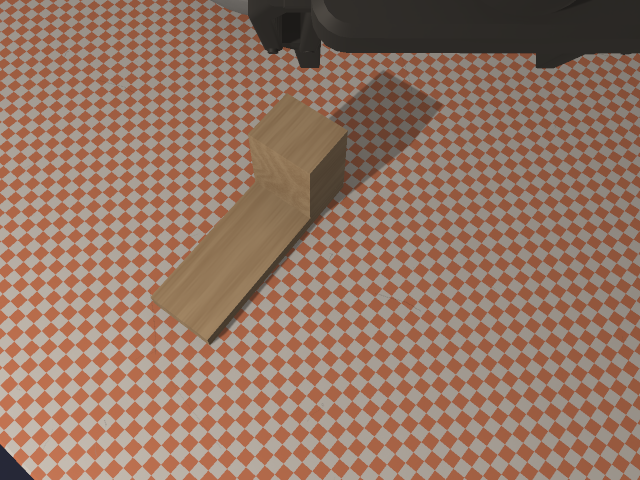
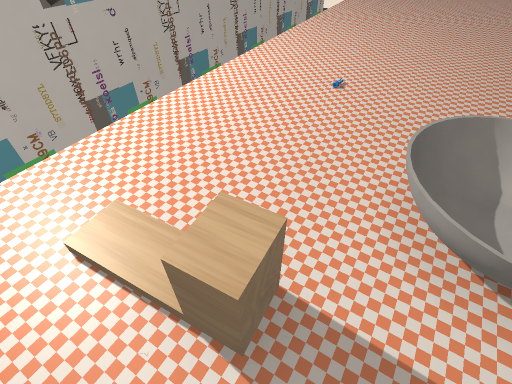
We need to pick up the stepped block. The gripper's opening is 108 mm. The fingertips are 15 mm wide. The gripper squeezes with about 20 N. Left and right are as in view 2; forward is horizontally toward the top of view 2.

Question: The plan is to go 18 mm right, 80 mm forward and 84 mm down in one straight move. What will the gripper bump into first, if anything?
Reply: Nothing
